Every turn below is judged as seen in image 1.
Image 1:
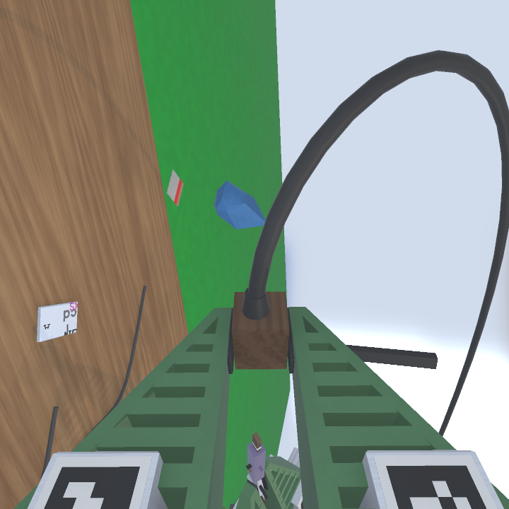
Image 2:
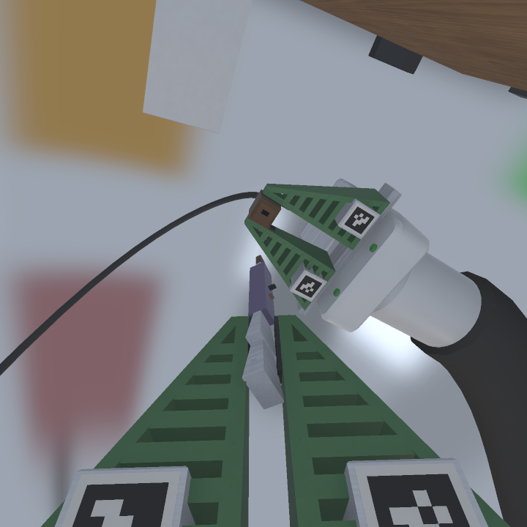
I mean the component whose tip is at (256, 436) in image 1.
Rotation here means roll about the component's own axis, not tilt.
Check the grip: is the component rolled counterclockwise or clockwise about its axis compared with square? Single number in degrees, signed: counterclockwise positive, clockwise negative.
-24.8
